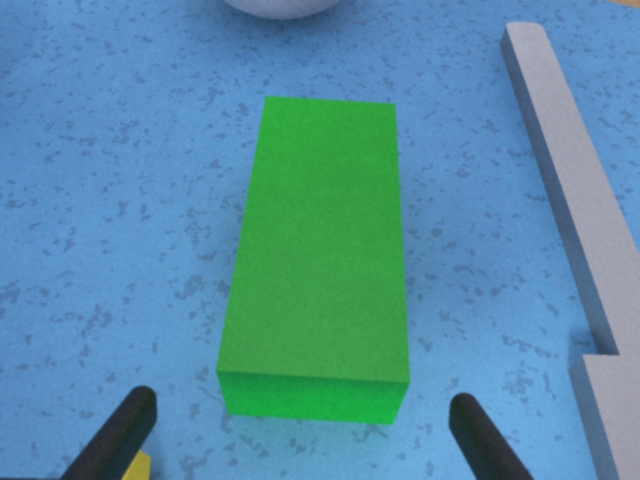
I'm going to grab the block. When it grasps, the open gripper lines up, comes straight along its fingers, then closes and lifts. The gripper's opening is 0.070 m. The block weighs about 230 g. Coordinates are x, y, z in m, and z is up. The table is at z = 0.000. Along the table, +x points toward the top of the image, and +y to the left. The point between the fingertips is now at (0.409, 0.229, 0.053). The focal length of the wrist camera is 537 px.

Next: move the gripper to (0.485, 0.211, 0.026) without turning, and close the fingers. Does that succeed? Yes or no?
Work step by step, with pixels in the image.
Open fingertips: (260, 230) and (449, 235)
Their height above the table: 0.026 m
Way in: a finger hits the block at (244, 253).
Answer: No

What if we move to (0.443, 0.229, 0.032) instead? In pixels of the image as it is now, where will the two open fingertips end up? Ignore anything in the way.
(192, 322) and (417, 328)

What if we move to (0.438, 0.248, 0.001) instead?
(149, 378) and (348, 383)

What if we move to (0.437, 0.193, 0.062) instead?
(309, 289) and (573, 296)
